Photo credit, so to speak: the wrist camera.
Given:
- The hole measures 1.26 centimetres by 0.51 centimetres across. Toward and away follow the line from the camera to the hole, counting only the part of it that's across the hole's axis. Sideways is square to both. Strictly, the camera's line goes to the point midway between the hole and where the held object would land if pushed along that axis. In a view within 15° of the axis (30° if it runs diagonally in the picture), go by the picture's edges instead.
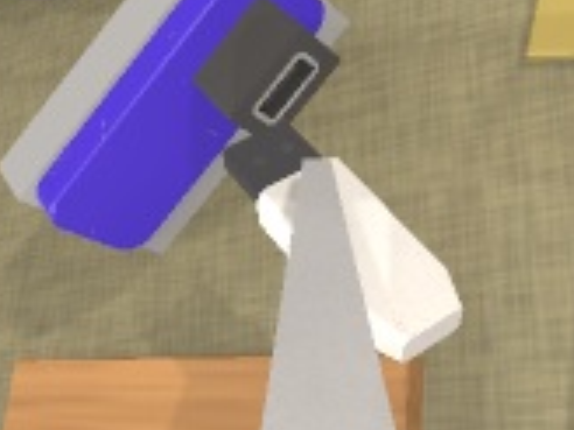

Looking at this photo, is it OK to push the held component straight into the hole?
No. Swing the held component's rear end 5° towards the camera, pivoting on its tip. Roll it 38° counterclockwise, as seen from its rear end. Shift the held component 10 mm up in the image and 14 mm away from the camera. Then guide it straight in.
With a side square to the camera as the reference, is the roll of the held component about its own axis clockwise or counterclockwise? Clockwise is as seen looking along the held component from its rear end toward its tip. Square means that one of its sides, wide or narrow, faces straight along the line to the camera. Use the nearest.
clockwise
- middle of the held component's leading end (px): (254, 142)
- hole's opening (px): (286, 88)
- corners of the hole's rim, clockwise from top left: (300, 56), (315, 67), (272, 120), (256, 110)
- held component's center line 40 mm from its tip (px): (412, 313)
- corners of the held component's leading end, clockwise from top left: (221, 148), (285, 118), (286, 137), (223, 168)
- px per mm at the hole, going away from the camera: 3.8
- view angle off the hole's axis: 47°
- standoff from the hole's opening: 16 mm
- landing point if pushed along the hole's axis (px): (205, 91)
